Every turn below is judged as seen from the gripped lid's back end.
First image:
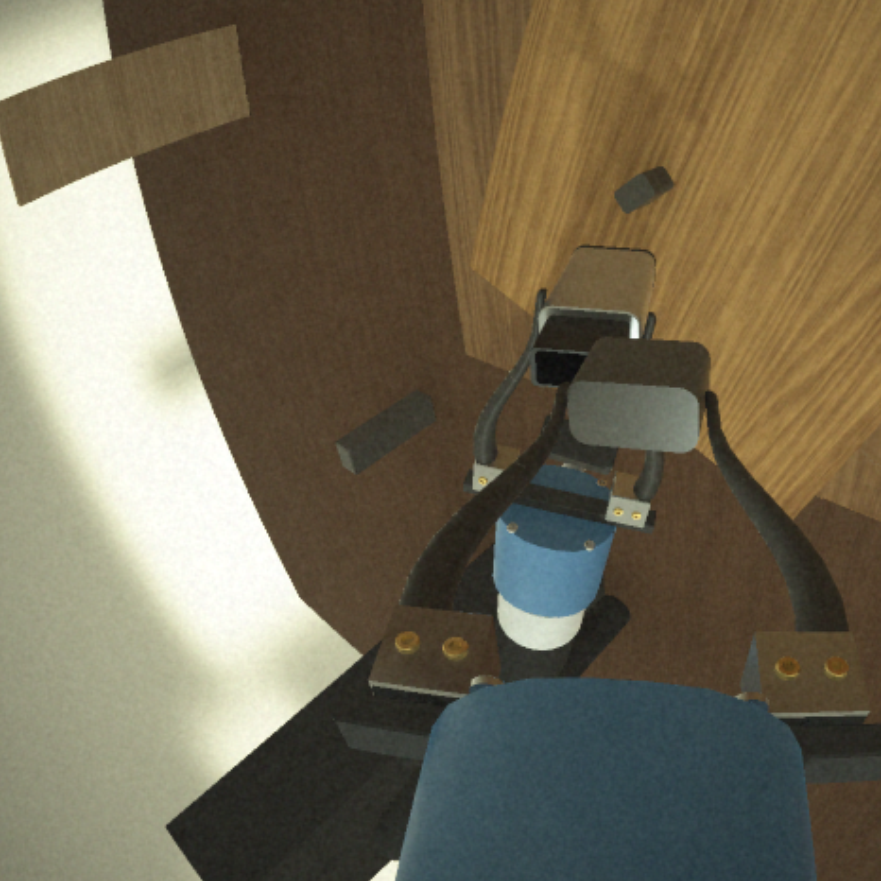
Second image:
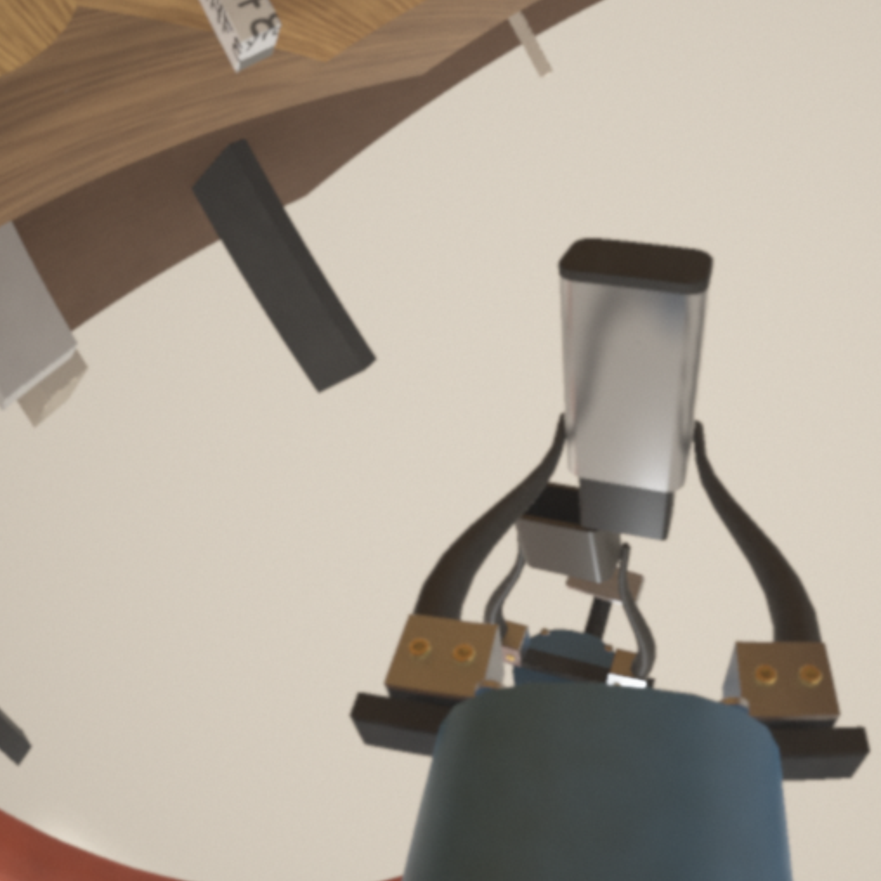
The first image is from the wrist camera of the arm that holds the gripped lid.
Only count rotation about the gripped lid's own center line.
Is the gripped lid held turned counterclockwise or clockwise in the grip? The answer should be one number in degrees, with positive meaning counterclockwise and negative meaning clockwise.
5
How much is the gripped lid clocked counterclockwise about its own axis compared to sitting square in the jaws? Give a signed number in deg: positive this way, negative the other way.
5
